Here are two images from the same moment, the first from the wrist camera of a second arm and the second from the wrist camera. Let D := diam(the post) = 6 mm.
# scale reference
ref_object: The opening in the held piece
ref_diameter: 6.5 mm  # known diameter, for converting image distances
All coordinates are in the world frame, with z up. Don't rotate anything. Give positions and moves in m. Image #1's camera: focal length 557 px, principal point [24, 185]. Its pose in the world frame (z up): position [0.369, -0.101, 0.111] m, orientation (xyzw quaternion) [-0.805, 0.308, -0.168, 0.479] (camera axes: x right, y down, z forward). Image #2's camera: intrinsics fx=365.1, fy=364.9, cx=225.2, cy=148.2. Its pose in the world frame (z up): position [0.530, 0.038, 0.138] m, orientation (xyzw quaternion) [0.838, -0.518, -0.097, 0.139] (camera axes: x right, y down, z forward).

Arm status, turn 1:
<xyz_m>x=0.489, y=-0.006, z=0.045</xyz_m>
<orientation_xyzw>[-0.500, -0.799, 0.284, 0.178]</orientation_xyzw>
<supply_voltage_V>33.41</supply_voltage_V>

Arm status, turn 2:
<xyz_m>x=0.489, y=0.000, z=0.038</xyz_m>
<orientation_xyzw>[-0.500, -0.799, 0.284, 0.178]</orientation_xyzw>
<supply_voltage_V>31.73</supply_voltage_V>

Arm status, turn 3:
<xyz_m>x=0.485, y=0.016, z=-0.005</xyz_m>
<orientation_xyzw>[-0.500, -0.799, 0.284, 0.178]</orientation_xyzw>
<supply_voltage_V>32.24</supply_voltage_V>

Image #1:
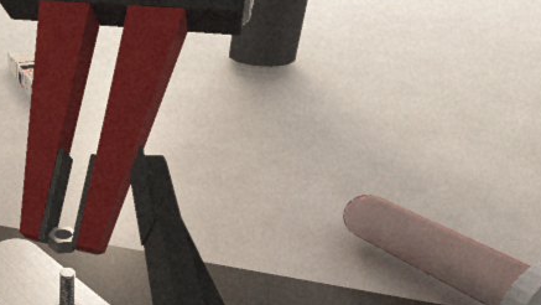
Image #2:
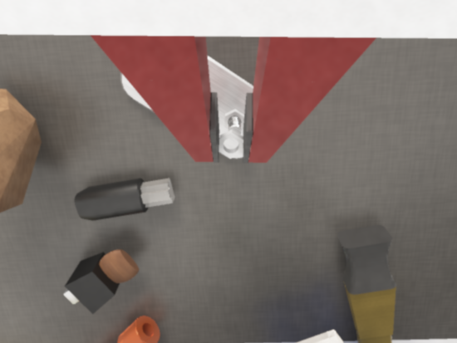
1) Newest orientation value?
[-0.500, -0.799, 0.284, 0.178]

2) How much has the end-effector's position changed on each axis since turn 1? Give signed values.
x=-0.004, y=0.022, z=-0.050

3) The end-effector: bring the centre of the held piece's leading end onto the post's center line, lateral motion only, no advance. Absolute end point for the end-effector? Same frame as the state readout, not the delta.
x=0.486, y=0.015, z=-0.005
